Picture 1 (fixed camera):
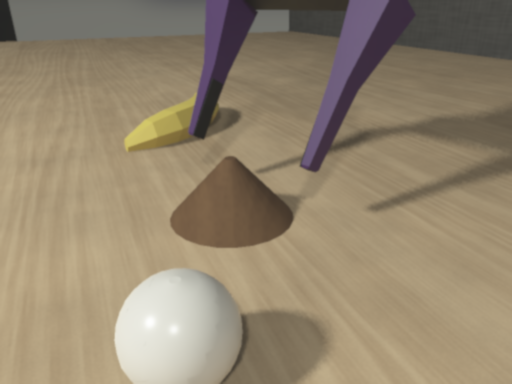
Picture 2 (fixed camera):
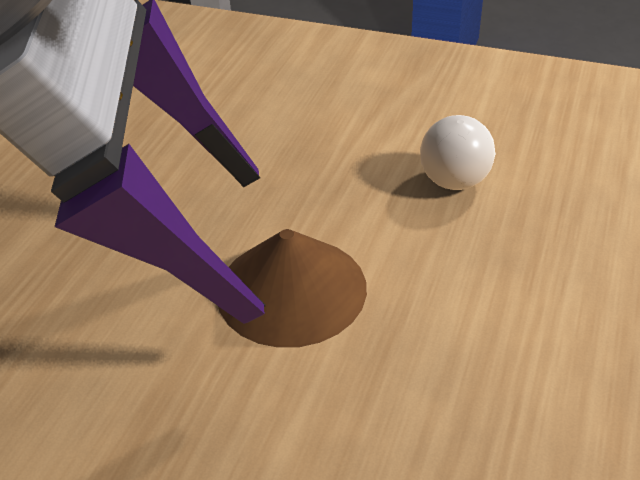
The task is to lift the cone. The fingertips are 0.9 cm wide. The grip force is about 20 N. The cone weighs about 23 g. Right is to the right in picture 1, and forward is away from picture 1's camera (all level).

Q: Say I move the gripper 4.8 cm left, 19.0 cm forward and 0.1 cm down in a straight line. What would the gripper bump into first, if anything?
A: Nothing
